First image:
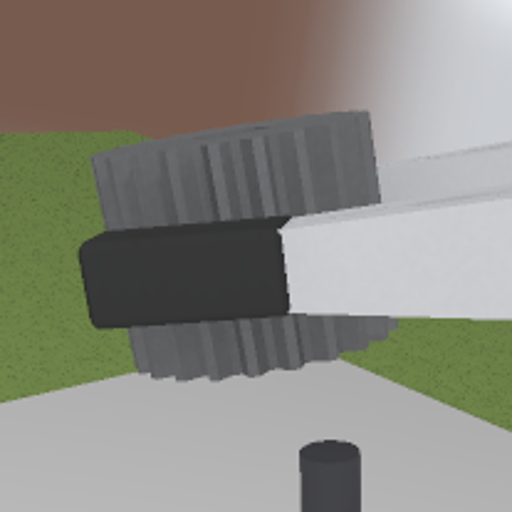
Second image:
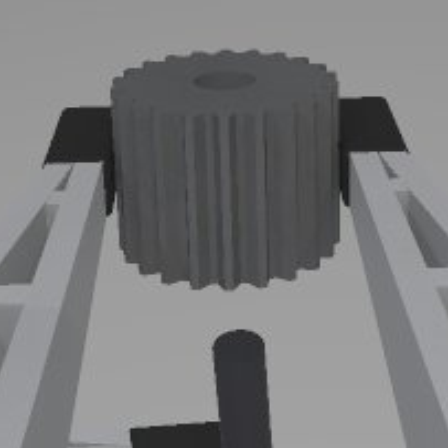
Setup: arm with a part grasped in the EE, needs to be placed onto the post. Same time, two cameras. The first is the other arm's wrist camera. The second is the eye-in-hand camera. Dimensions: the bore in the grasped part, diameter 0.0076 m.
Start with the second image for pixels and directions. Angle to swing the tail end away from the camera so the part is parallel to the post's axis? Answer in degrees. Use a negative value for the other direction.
-8.2
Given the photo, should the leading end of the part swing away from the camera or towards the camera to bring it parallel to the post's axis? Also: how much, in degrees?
8.2 degrees away
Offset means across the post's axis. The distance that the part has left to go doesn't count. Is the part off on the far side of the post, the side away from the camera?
Yes
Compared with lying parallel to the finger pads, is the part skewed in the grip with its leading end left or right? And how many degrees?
0.1 degrees left
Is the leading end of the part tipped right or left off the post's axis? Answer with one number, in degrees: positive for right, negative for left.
-2.8
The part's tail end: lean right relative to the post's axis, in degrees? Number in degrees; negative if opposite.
2.8
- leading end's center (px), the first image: [266, 342]
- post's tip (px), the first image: [329, 451]
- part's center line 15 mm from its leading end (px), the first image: [240, 194]
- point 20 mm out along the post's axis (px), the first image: [326, 264]
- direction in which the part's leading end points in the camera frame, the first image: [0.14, 0.92, 0.36]
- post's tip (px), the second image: [238, 346]
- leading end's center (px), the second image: [229, 238]
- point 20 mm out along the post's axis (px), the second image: [226, 209]
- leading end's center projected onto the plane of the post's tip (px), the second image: [236, 314]
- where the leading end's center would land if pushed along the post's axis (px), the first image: [271, 449]
